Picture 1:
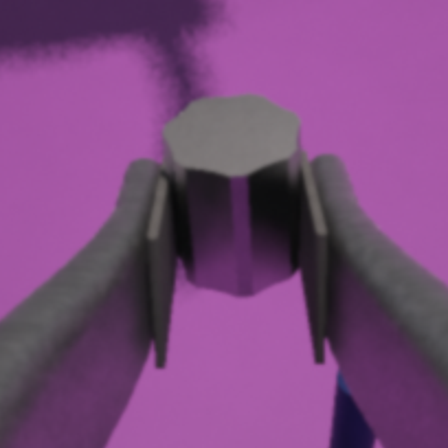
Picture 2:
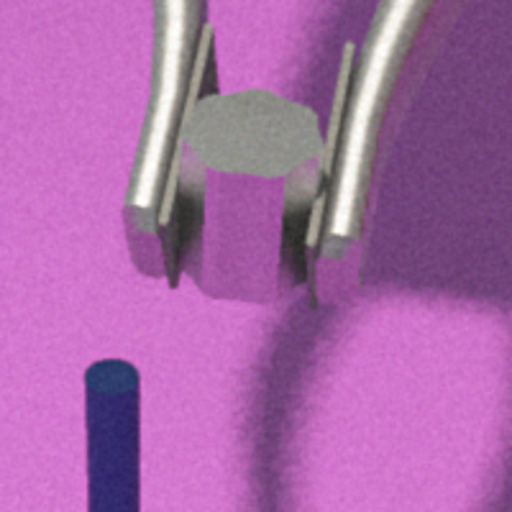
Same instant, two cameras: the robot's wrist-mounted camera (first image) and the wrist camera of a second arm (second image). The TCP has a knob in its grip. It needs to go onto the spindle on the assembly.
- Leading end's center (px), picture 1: [239, 253]
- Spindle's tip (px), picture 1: [361, 376]
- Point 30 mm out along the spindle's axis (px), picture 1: [380, 231]
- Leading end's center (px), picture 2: [244, 261]
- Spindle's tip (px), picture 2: [111, 375]
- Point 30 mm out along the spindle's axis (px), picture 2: [108, 184]
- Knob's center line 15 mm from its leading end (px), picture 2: [251, 162]
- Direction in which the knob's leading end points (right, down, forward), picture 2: [-0.08, 0.69, 0.72]
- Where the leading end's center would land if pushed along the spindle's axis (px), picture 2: [238, 409]
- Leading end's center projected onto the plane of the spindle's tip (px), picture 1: [242, 365]

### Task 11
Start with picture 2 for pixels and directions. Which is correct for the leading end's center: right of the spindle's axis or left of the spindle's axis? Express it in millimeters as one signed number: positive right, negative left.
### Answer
16.3

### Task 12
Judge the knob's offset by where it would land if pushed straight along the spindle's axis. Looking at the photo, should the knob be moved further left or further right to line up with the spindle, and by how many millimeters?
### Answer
Further left, 16.3 mm

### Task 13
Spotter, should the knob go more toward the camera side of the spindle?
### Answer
No

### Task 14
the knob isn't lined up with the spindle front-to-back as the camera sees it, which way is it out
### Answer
forward, toward the camera

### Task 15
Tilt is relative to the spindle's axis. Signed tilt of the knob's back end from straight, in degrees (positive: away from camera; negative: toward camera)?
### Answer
-4°

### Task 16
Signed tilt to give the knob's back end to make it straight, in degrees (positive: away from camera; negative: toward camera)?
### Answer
+4°

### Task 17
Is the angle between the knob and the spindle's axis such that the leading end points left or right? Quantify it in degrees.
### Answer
Left, 1 degree

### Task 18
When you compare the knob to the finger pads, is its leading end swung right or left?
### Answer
Left

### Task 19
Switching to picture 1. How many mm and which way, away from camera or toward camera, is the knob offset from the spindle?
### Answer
1.0 mm away from the camera.

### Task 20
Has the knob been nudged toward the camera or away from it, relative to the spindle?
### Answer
Away from it
